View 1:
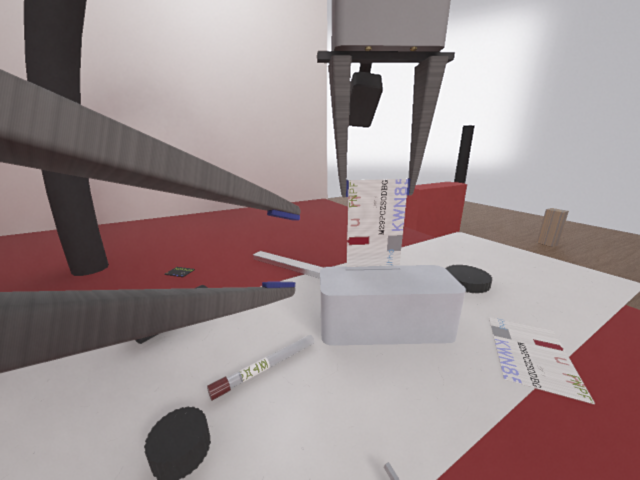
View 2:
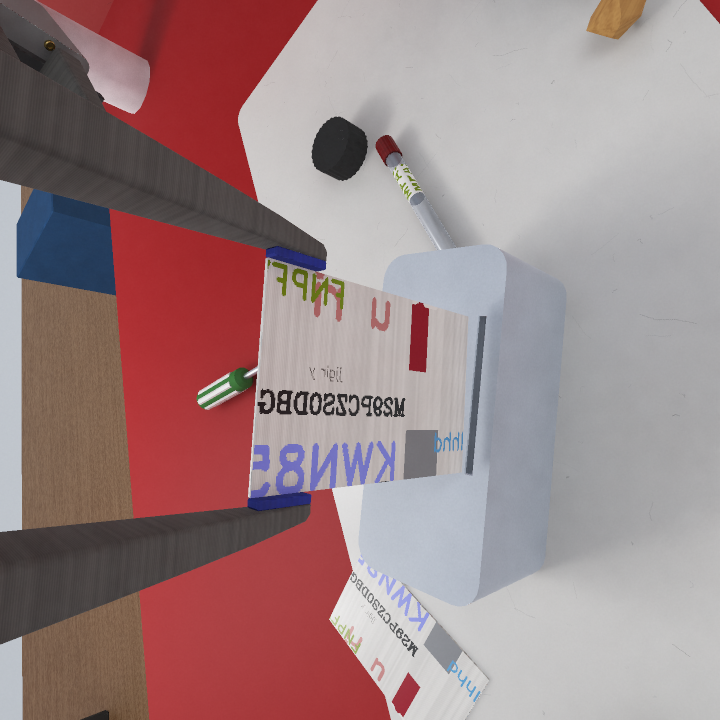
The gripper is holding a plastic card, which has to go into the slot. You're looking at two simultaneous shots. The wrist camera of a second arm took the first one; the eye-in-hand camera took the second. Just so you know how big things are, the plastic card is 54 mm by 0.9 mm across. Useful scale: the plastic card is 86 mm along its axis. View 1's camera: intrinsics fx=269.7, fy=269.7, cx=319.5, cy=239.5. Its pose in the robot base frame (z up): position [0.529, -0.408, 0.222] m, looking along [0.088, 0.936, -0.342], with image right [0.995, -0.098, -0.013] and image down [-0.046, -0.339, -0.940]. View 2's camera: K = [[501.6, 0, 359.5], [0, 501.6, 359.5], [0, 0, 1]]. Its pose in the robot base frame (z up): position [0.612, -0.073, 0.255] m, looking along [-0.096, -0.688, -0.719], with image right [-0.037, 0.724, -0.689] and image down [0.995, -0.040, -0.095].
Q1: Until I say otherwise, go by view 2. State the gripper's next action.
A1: Twist the plastic card 3.2° clockwise, as seen from its tail end. Move the plastic card 1.7 mm nearer to the camera. Then push it straight in.

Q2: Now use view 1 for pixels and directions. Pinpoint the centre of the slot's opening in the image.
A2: [372, 269]

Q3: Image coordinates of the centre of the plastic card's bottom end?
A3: [373, 265]

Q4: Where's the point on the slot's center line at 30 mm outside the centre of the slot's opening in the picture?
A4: [374, 241]

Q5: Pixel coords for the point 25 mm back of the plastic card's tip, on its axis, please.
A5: [374, 242]

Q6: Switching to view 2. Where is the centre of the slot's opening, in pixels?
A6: [475, 394]

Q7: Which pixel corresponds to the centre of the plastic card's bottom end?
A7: [464, 393]

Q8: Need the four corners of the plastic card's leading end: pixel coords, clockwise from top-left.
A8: [466, 320], [468, 320], [462, 468], [460, 468]

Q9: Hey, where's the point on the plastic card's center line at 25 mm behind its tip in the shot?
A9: [421, 389]

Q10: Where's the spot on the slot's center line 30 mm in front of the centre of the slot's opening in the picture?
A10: [424, 390]

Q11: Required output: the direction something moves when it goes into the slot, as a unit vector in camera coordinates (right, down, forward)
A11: [0.69, 0.10, 0.72]

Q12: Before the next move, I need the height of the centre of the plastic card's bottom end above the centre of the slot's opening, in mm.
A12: 4.6

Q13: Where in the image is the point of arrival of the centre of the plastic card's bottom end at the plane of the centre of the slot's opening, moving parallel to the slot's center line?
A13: [471, 394]

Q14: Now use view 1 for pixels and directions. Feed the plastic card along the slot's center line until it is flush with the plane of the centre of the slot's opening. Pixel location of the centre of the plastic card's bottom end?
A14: [373, 270]
